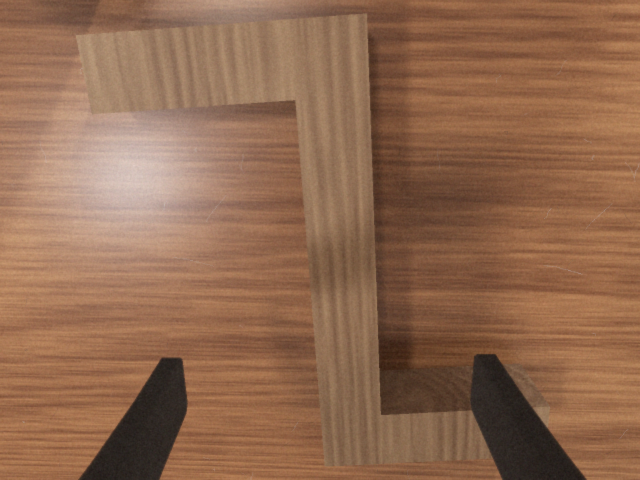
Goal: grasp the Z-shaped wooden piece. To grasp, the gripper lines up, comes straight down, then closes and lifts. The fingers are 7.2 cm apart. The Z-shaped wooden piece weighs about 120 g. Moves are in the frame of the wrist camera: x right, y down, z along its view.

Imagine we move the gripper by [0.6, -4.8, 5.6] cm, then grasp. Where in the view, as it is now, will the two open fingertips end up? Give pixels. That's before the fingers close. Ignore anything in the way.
[242, 206] and [440, 203]

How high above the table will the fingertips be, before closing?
1.5 cm

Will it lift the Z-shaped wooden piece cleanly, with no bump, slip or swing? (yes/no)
yes

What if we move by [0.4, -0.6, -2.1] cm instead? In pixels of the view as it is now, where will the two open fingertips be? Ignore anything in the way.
[176, 380] and [521, 376]

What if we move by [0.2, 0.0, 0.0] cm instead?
[194, 381] and [481, 378]

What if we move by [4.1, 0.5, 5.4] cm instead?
[340, 352] and [541, 350]

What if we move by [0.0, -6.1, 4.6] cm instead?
[221, 167] and [431, 164]

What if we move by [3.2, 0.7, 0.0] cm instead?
[313, 407] and [601, 405]

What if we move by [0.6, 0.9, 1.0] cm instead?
[216, 405] and [482, 402]
